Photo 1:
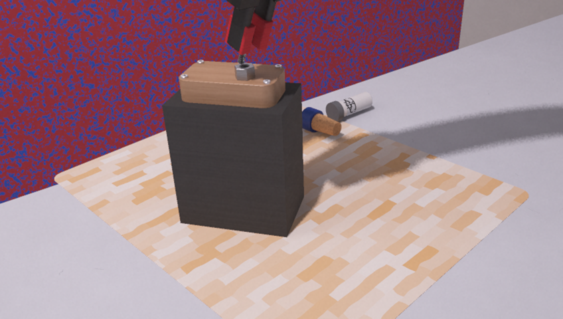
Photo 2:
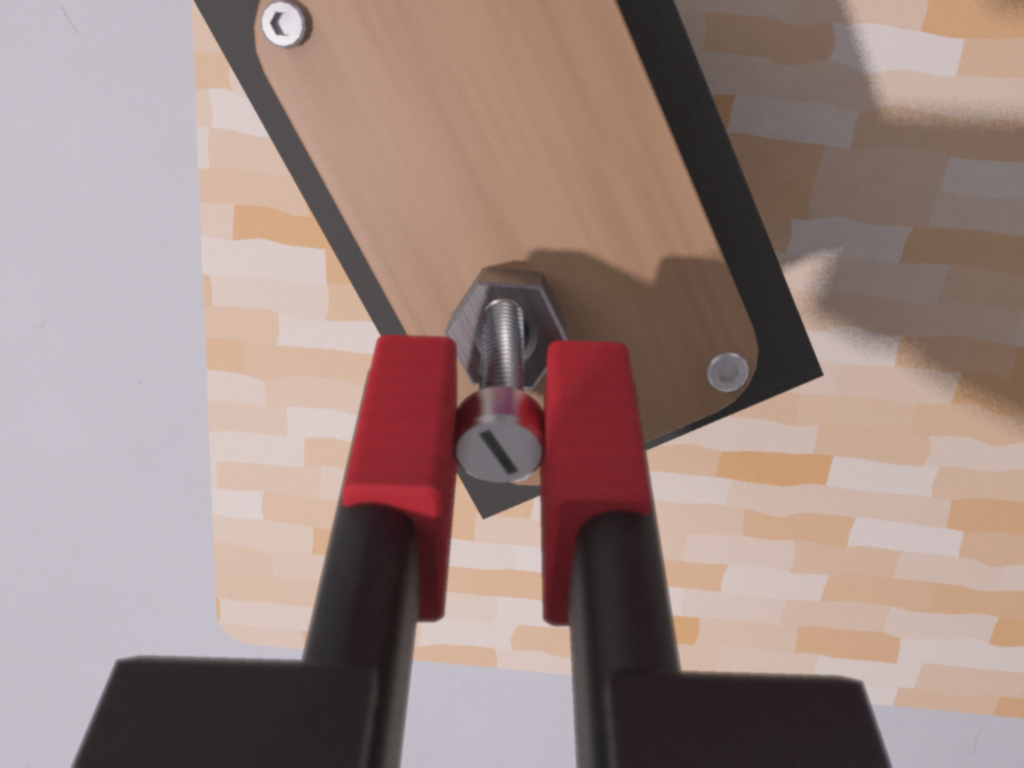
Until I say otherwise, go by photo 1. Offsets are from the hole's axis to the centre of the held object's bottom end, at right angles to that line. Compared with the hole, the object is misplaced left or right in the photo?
Left
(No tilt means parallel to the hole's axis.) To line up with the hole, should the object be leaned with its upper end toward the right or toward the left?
Its upper end should be leaned toward the left.
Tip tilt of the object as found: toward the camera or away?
As found, the tip is tilted 14° away from the camera.
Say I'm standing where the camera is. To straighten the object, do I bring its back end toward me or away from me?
Away
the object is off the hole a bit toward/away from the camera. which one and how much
away, 2 mm
